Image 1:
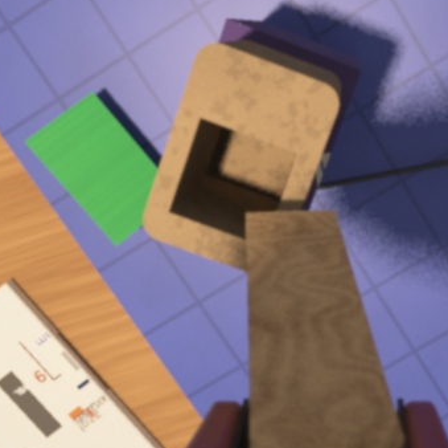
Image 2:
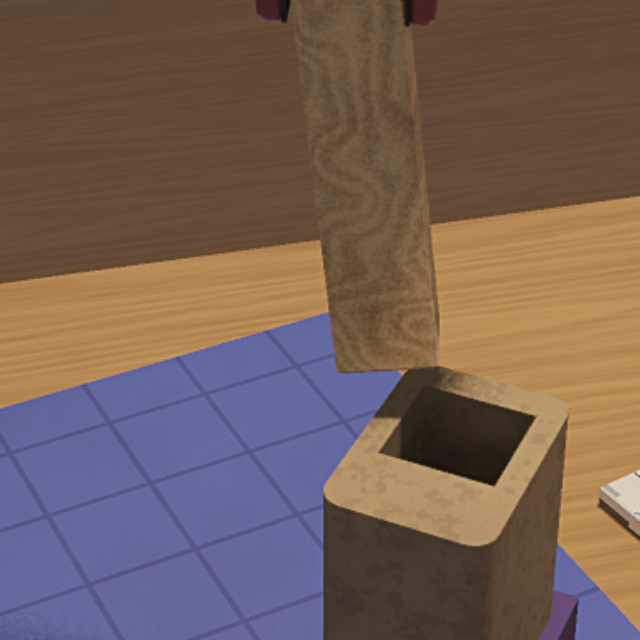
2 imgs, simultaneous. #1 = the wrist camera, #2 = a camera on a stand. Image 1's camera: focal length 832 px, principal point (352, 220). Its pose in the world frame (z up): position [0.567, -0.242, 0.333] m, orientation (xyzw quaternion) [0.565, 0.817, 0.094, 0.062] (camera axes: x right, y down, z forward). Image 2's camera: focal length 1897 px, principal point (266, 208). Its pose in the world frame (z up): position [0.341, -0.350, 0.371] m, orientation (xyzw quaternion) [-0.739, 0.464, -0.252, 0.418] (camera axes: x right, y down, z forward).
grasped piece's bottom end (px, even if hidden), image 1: (290, 250)
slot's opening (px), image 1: (232, 183)
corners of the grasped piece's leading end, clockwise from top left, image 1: (250, 215), (329, 212), (329, 283), (252, 287)
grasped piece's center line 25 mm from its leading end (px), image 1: (298, 301)
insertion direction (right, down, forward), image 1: [0.00, -0.22, 0.97]
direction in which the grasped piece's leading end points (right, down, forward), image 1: [-0.13, -0.36, 0.92]
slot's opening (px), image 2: (458, 434)
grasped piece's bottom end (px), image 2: (389, 350)
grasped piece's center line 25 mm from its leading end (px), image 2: (376, 231)
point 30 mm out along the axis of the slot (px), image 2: (464, 302)
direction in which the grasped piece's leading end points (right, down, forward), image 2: [0.12, 0.92, 0.38]
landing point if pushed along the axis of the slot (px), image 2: (388, 388)
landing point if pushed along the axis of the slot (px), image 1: (293, 239)
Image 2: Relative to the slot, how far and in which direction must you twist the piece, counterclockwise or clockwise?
Twist it 21° clockwise.
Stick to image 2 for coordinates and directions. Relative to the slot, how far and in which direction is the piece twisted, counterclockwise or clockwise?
It's twisted 21° counterclockwise.
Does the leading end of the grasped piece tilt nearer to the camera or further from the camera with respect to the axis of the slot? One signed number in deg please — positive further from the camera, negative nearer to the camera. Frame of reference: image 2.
-8
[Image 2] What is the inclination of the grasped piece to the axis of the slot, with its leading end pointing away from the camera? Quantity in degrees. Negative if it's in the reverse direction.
-8
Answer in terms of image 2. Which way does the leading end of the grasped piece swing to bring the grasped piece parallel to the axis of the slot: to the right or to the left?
left
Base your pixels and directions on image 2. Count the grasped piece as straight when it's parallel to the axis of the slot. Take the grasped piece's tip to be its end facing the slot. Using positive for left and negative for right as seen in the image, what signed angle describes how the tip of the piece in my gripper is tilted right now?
-7°
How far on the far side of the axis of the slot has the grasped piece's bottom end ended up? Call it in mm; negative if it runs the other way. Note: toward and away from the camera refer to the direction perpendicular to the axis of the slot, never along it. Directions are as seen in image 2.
+13.3
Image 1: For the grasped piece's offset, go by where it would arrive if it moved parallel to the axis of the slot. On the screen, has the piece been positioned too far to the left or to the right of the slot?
It has been positioned too far to the right.
